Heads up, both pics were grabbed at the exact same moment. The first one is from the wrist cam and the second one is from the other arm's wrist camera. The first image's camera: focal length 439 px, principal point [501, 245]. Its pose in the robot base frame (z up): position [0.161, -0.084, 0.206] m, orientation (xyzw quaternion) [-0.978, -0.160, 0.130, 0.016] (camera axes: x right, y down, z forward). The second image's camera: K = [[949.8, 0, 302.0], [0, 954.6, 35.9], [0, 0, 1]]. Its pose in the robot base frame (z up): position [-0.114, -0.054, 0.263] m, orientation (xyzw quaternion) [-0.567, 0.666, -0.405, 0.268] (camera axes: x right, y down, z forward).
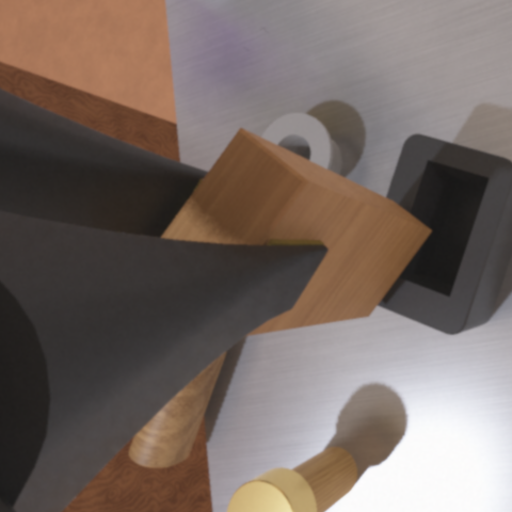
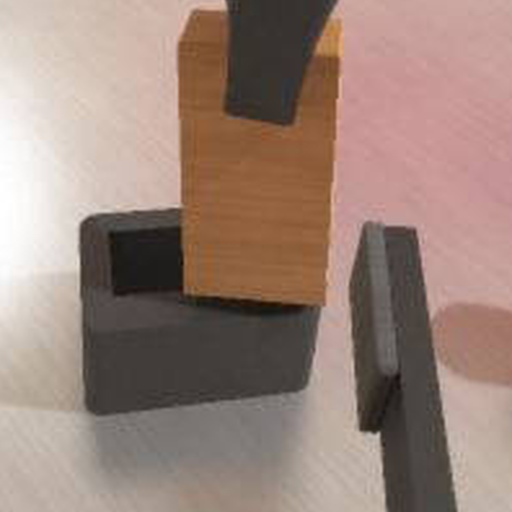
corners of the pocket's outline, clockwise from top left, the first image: [427, 159], [489, 177], [449, 297], [389, 274]
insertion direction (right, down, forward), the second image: [-0.10, 0.84, 0.53]
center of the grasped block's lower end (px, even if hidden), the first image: [381, 258]
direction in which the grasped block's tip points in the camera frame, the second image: [-0.03, 0.89, 0.46]
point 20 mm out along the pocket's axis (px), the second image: [192, 207]
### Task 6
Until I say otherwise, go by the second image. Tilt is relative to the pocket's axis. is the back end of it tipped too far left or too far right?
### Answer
left
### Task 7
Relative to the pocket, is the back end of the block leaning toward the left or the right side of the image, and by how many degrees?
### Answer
Toward the left side, 4 degrees
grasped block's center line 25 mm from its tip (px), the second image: [260, 208]
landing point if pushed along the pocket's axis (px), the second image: [257, 290]
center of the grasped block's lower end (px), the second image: [258, 277]
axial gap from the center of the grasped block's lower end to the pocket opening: 5.2 mm
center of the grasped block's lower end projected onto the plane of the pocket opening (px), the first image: [388, 259]
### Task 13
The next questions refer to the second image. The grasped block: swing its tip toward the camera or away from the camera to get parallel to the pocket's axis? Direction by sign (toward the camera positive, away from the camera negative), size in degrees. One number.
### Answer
-5
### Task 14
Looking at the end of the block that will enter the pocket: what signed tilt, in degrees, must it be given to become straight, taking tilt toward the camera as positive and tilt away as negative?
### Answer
-5°
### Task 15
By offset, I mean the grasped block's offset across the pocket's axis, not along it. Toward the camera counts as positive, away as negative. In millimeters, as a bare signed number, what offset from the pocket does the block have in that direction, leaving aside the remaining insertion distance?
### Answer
11.8
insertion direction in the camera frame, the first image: [0.25, 0.07, 0.97]
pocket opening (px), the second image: [189, 256]
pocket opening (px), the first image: [438, 227]
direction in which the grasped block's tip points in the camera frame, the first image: [0.15, 0.09, 0.98]
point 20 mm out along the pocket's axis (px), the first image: [415, 220]
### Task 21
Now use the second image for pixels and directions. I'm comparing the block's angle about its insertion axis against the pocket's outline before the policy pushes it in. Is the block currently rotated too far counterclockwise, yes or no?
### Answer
No.
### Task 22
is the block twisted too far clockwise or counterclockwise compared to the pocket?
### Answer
clockwise
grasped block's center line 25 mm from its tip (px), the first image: [349, 253]
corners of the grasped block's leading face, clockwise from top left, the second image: [198, 251], [327, 262], [323, 306], [187, 293]
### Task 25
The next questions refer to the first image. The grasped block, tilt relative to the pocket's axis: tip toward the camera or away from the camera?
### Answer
away
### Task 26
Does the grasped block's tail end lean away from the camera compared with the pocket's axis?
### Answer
no
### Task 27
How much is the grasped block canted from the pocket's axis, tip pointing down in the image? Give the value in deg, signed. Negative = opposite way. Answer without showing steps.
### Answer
2
